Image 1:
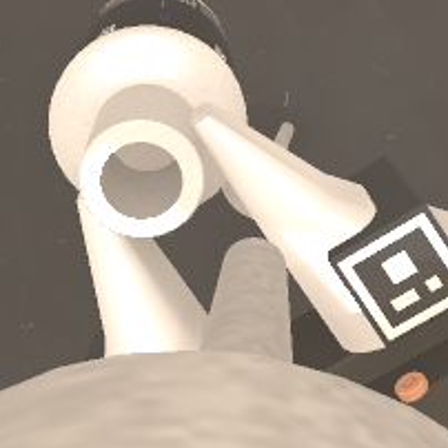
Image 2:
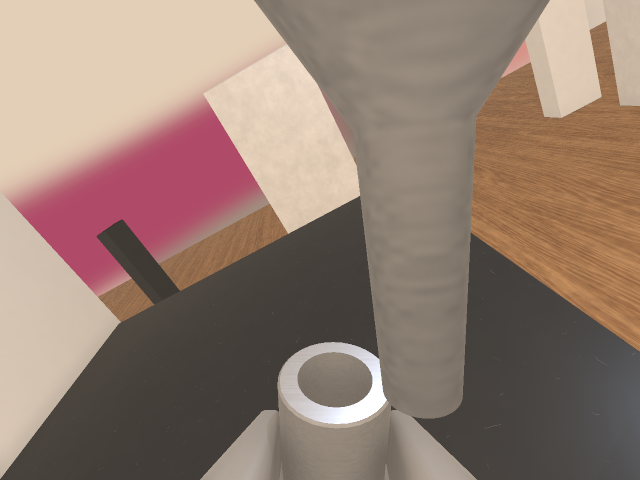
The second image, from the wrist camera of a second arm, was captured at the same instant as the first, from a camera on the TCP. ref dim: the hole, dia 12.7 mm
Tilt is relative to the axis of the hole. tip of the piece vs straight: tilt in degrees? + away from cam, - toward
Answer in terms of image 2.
-4.2°
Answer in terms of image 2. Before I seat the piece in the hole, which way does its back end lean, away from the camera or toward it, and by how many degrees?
Away from the camera, by 4.2 degrees.
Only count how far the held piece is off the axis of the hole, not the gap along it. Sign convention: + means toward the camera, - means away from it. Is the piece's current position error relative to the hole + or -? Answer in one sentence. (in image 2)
The error is +.
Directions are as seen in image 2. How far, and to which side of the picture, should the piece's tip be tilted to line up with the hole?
7.0° to the left
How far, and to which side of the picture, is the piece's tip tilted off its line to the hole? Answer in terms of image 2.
7.0° to the right
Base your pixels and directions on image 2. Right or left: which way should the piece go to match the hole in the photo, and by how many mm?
Left, 11.8 mm
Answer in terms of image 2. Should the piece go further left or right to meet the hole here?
left
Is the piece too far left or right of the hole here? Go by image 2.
right
